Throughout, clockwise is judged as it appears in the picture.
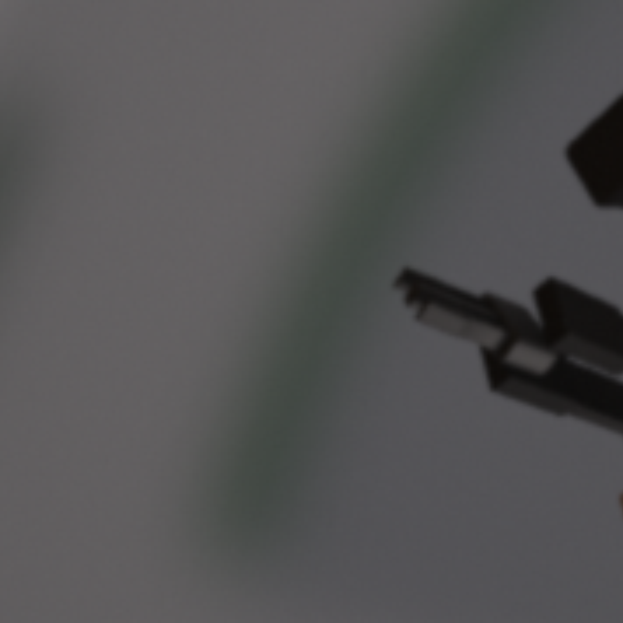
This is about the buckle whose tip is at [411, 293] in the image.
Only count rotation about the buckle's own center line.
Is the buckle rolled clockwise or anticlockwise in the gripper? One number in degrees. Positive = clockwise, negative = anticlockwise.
-18
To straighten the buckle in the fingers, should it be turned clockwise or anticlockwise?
Clockwise
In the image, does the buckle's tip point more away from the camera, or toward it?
Toward
